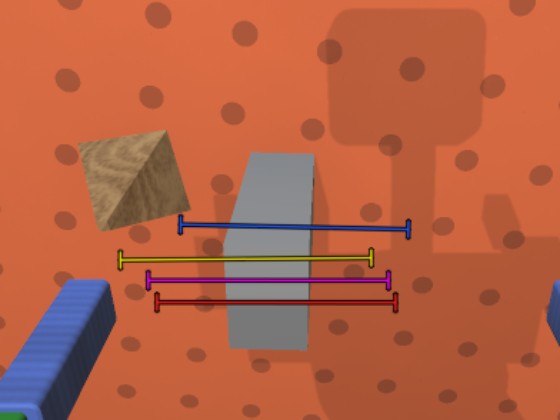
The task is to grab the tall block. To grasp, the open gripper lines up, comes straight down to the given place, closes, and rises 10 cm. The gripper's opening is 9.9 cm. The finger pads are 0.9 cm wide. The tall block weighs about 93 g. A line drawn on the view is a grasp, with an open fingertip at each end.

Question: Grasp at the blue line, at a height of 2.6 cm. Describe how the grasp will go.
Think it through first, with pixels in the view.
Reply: Open fingertips: (180, 224) and (408, 229)
Way in: clear.
The fingers overlap it by 5.1 cm from their tips.
Width at the pads: 2.9 cm
Once gripped, the pads press on it head-on.
Weight: about 93 g
Center of mass: (276, 241), 0.1 cm horizontally from the middle of where it's gripped
The pads can hold that.
Answer: It's held firmly, and lifts cleanly.
